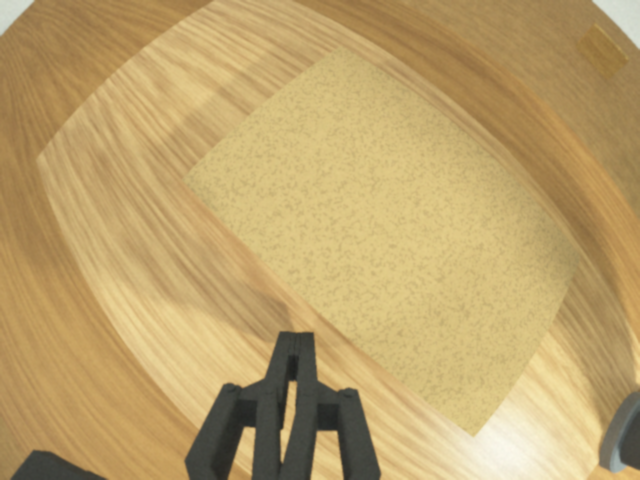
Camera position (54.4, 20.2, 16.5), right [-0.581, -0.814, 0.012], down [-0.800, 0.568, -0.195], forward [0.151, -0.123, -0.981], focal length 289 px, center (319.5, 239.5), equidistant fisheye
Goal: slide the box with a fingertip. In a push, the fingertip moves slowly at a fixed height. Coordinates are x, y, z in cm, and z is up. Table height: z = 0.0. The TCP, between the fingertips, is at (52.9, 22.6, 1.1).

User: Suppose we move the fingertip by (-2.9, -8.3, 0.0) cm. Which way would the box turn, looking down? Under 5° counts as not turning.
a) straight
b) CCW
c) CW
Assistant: b
